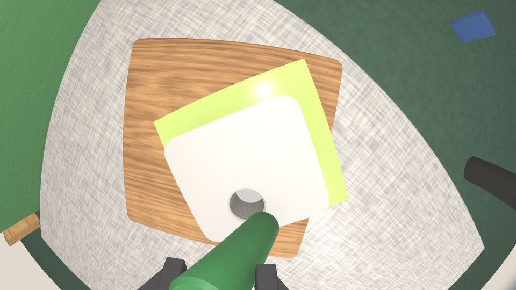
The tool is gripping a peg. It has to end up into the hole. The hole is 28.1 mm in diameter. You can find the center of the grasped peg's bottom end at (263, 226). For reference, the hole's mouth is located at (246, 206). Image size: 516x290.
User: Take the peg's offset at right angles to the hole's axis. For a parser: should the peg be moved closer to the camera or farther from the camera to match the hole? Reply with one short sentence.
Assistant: It should be moved closer to the camera.

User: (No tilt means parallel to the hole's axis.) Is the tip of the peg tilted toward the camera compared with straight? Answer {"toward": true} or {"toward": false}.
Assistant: {"toward": false}

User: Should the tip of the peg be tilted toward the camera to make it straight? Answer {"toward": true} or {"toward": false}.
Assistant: {"toward": true}

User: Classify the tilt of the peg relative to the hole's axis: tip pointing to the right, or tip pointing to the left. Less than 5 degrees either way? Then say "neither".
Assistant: Right

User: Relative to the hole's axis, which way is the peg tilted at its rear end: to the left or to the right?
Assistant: Left

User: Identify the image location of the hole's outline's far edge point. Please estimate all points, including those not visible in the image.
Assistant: (244, 220)

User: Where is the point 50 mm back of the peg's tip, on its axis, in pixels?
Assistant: (244, 252)

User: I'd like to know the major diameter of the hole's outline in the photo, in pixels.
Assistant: 35 px

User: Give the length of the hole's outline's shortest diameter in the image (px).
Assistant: 30 px

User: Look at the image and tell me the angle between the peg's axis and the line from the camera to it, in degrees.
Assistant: 20.8 degrees

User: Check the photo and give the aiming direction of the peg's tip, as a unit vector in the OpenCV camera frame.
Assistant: [0.23, 0.09, 0.97]

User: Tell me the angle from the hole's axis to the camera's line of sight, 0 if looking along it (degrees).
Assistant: 29.3 degrees

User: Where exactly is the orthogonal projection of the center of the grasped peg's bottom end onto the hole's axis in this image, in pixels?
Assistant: (244, 212)

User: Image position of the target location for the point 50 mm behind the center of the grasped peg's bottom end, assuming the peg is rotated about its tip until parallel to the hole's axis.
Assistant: (259, 273)

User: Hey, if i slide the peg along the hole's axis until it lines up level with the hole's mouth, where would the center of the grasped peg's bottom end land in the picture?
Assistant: (263, 219)

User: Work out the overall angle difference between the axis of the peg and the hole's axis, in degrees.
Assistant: 19.3 degrees
